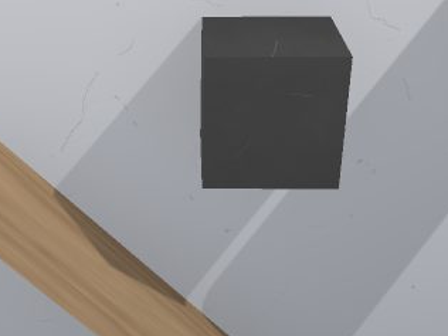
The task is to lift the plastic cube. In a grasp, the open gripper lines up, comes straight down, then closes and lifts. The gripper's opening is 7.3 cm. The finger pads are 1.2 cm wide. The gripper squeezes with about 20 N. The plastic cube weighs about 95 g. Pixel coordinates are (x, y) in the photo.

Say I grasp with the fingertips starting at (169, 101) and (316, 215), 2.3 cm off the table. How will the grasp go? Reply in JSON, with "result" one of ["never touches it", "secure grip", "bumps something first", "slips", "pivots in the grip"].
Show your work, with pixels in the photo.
Way in: clear.
The fingers overlap it by 2.4 cm from their tips.
They meet a corner or a slope.
That's too steep for friction to hold.
Answer: {"result": "slips"}
